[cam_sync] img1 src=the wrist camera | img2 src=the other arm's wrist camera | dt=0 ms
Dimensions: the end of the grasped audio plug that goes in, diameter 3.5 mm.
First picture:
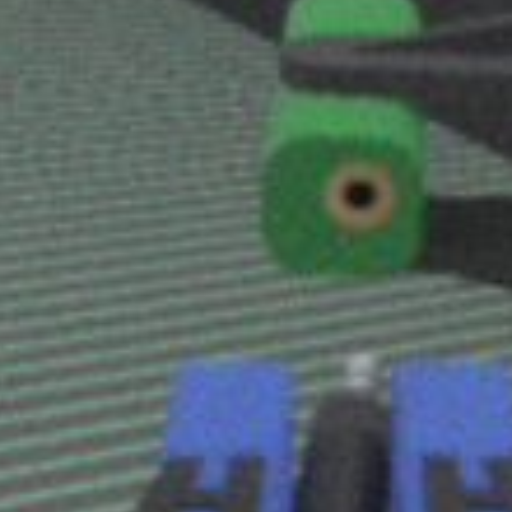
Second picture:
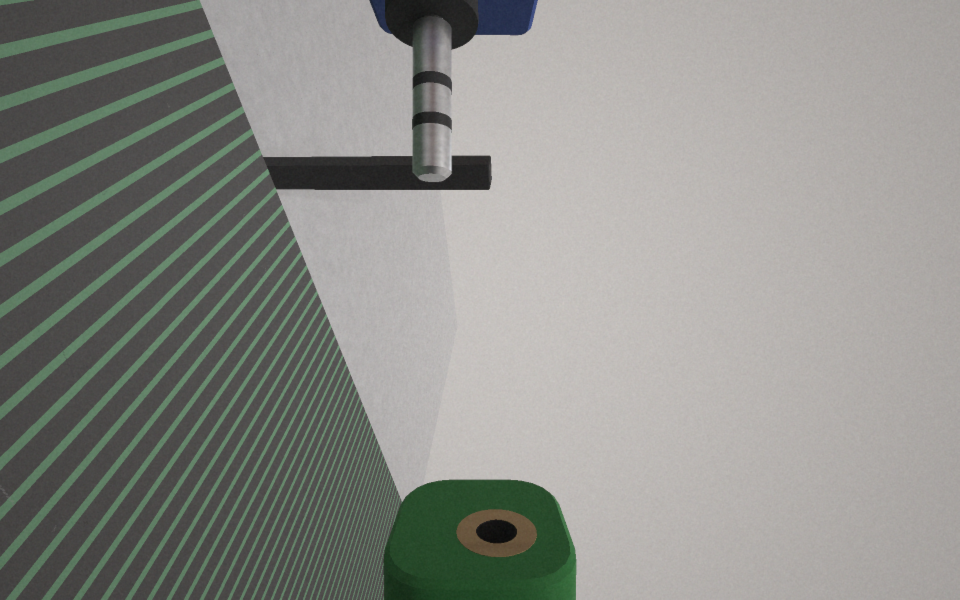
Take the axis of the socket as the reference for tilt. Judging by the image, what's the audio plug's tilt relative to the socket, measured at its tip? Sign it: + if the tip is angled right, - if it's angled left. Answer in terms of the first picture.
3.8°
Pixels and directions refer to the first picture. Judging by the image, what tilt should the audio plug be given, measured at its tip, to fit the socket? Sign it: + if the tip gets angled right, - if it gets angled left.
-3.8°
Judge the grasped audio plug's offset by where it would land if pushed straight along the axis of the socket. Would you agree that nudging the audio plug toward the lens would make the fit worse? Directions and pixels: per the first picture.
No
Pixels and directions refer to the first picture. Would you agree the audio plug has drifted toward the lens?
No
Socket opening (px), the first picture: [359, 194]
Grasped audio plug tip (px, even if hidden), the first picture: [365, 367]
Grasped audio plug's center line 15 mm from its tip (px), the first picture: [353, 436]
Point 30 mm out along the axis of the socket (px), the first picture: [354, 300]
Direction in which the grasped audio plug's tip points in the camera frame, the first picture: [0.10, -0.47, 0.88]
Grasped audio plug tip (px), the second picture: [432, 178]
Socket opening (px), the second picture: [496, 531]
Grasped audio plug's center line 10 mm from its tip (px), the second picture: [432, 67]
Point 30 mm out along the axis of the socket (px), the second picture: [497, 216]
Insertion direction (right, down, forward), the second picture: [0.00, 1.00, 0.05]
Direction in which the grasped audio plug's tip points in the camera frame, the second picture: [0.00, 1.00, -0.02]
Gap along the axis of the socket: 33.2 mm
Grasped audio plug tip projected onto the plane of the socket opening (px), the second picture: [433, 539]
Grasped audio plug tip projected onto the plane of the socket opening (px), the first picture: [370, 243]
